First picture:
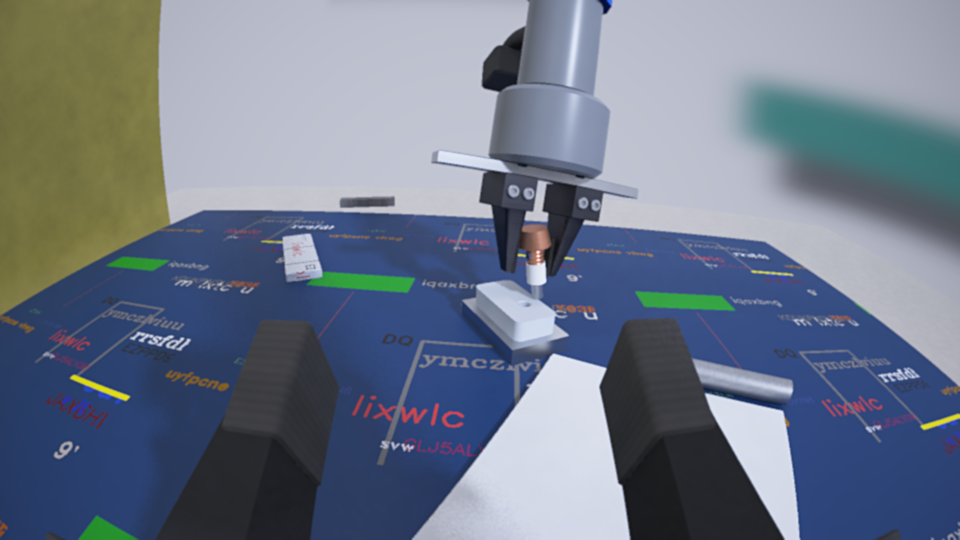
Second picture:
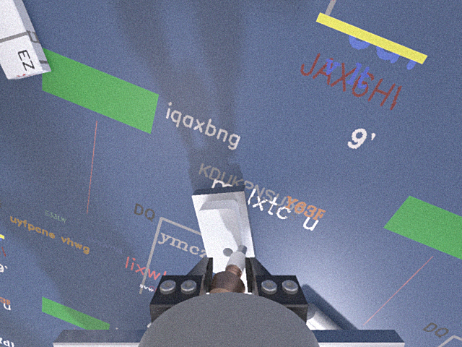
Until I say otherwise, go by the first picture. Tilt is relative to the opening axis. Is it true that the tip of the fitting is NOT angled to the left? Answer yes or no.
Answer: yes
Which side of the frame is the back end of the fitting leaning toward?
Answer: Left
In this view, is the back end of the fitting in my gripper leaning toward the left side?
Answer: Yes
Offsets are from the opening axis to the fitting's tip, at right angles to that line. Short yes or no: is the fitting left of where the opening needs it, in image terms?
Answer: No
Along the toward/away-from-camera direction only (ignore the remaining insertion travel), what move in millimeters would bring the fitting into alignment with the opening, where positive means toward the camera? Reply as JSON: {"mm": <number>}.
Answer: {"mm": 9}
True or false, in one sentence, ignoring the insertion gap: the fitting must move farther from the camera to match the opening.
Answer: False, it must not move farther from the camera.
